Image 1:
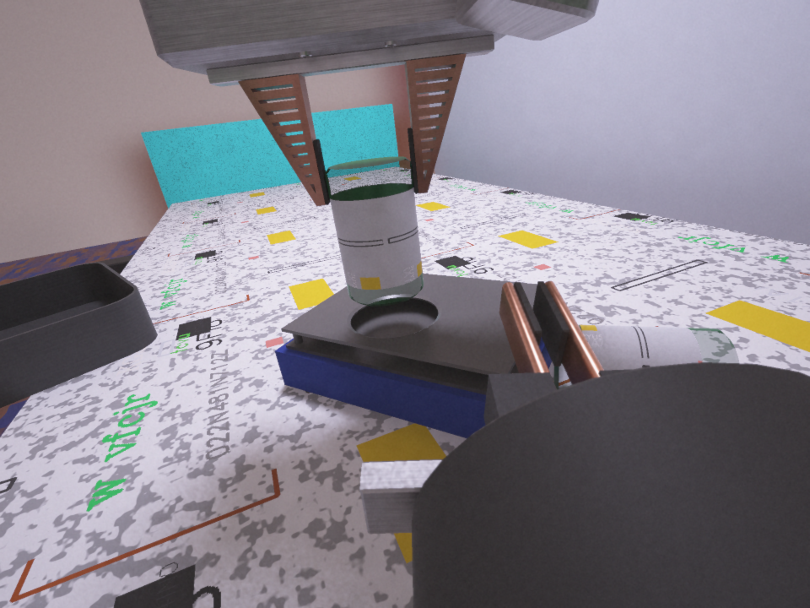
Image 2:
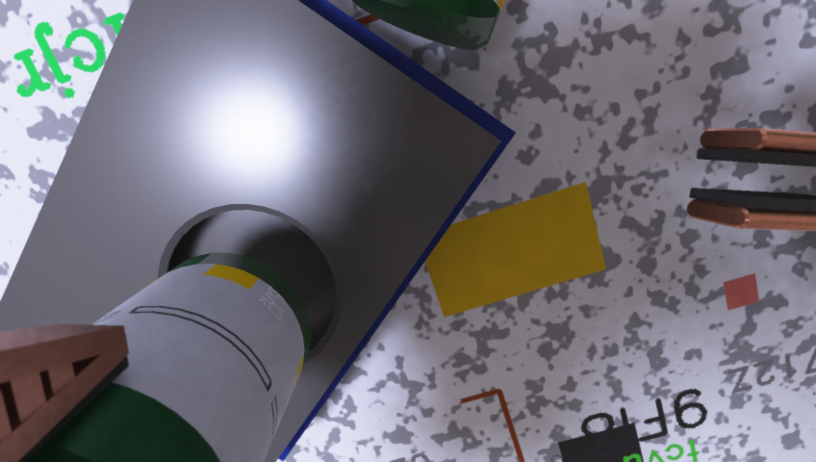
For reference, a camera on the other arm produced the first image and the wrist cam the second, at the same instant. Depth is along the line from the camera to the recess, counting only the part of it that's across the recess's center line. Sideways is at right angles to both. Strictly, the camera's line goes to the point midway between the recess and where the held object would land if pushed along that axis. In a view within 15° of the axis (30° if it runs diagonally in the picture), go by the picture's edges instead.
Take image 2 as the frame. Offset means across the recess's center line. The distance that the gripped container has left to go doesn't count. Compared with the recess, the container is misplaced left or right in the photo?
Right

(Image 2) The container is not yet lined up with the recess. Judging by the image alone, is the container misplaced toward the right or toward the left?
Toward the right

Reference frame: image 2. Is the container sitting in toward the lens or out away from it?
out
